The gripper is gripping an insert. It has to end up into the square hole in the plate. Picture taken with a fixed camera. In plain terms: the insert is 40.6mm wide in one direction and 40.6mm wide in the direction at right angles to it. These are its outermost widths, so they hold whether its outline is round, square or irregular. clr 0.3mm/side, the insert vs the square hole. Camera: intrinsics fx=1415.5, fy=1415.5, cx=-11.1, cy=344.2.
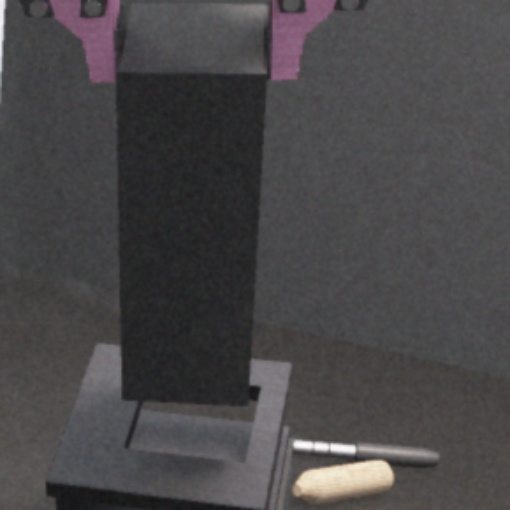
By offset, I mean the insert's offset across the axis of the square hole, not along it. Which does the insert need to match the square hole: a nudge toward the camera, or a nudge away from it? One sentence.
It needs a nudge away from the camera.
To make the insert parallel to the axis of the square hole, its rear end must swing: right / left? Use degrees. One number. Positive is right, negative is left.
-1
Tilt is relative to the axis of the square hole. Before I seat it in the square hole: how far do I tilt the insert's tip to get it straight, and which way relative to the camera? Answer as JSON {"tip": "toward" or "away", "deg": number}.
{"tip": "toward", "deg": 2}
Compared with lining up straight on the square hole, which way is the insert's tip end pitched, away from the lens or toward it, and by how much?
Away from the lens, 2°
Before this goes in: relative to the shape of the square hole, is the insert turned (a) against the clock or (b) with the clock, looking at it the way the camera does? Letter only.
a
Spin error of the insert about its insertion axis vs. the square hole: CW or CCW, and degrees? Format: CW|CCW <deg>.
CCW 7
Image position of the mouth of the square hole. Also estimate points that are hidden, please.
(193, 416)
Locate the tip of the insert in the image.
(187, 365)
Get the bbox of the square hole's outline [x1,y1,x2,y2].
[123, 373, 261, 462]
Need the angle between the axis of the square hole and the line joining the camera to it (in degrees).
50
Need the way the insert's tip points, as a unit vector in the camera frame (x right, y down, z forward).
[0.07, 0.78, 0.63]
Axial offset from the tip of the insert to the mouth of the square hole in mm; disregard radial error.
25.8 mm
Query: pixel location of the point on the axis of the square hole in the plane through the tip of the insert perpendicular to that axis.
(193, 357)
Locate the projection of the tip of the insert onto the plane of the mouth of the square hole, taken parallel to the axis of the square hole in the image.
(188, 424)
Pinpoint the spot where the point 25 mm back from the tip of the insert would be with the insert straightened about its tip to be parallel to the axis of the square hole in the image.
(187, 305)
